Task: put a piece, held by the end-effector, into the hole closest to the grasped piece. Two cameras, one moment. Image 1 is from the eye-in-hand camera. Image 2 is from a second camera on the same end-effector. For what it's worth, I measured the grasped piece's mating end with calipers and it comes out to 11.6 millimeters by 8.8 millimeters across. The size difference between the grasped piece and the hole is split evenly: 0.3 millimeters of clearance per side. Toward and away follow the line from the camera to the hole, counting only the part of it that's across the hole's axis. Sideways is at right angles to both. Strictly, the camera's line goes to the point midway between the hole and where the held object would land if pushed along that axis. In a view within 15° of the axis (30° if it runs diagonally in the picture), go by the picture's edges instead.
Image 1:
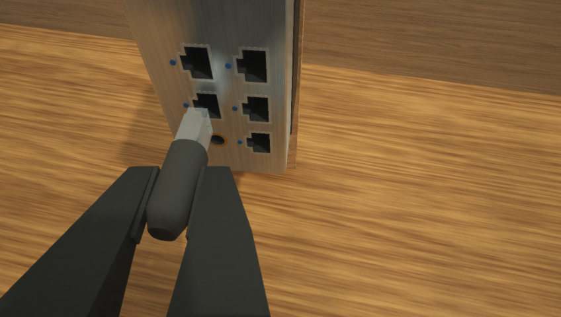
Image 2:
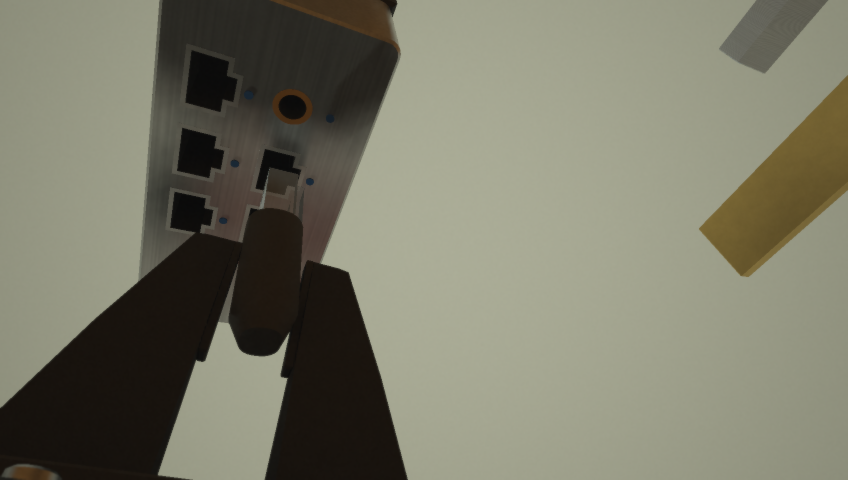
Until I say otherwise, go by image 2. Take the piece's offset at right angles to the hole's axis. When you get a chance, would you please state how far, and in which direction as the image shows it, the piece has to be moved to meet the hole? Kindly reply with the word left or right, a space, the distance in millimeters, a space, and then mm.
left 1 mm

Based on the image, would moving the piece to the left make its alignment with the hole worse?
No
